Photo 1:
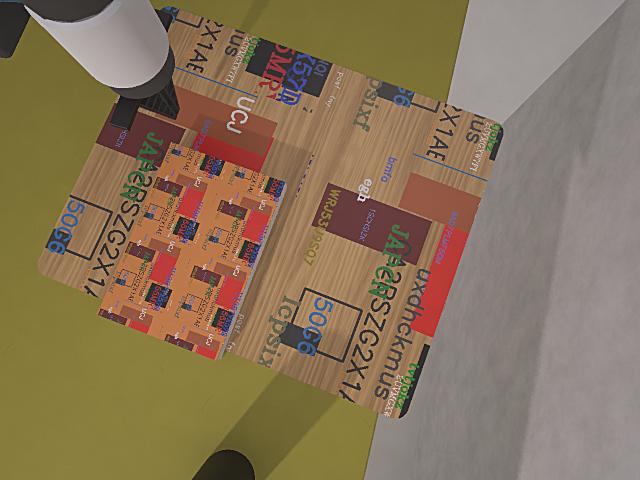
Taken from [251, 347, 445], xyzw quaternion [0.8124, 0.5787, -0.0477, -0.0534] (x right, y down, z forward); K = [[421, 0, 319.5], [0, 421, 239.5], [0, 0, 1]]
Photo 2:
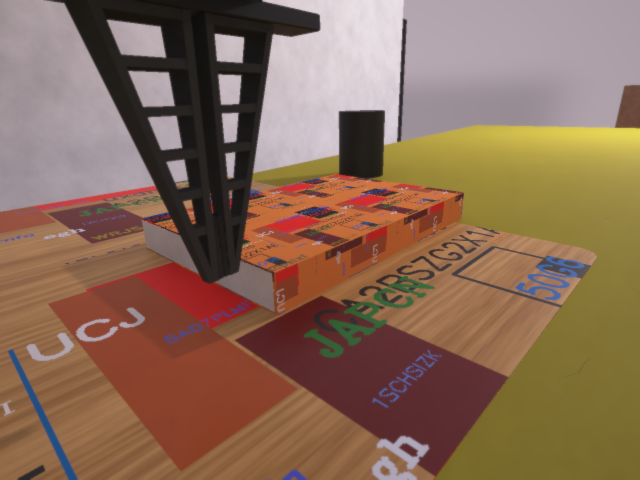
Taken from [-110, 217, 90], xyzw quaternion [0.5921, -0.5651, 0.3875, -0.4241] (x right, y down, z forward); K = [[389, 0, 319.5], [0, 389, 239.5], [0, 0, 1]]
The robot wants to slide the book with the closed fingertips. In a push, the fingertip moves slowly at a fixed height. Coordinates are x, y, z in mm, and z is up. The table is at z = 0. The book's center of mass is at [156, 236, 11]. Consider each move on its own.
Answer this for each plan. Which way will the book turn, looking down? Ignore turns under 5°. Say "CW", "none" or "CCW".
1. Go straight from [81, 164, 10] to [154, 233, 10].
none
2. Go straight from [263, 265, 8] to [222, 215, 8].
CW
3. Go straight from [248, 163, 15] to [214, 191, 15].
none
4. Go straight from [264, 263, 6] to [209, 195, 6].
CW
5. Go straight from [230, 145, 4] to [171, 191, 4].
CW
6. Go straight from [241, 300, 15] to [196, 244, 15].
CW
